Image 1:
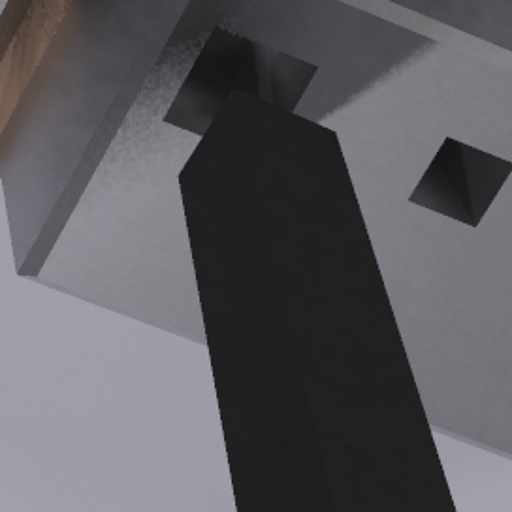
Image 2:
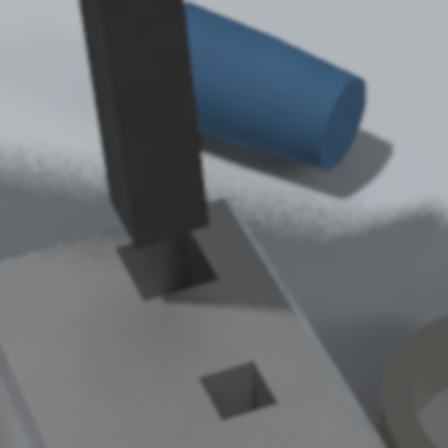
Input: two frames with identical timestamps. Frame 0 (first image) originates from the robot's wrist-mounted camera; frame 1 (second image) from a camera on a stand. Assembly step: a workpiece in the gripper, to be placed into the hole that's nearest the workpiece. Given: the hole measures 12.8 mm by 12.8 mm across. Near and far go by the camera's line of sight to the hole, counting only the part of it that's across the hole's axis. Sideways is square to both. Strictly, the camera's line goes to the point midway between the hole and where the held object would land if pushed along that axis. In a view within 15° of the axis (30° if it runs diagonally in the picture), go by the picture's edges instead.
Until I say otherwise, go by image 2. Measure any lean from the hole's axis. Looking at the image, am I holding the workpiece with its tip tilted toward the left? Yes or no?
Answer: No

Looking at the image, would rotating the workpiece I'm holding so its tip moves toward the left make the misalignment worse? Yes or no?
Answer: No

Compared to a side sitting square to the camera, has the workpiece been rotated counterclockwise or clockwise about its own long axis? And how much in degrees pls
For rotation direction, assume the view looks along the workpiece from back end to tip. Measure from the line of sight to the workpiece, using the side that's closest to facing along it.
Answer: counterclockwise, 16°

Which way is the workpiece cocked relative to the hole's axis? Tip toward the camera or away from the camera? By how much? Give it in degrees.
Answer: 0°

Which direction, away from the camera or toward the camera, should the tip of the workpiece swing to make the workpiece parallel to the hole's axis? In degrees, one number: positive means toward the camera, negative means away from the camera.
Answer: 0

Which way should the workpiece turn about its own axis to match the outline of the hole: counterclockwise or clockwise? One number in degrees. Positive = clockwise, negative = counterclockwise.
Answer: -1

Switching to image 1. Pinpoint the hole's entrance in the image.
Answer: (240, 93)

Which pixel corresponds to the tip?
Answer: (256, 153)

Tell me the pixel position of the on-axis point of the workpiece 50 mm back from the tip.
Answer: (339, 492)

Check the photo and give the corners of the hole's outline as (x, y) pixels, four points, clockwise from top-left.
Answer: (215, 25), (318, 67), (264, 160), (162, 120)

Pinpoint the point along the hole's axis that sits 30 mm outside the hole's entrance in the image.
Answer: (301, 243)

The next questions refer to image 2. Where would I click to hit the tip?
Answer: (159, 213)

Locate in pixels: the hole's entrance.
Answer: (166, 263)

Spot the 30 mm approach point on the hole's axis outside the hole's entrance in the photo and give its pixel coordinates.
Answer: (163, 123)

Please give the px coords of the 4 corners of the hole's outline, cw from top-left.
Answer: (114, 247), (188, 226), (219, 279), (143, 302)

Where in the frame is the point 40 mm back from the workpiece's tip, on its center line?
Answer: (131, 12)

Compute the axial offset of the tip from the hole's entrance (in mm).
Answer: 11.5 mm

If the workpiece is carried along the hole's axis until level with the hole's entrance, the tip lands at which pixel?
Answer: (160, 264)

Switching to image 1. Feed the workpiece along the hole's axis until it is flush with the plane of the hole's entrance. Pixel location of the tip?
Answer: (235, 101)
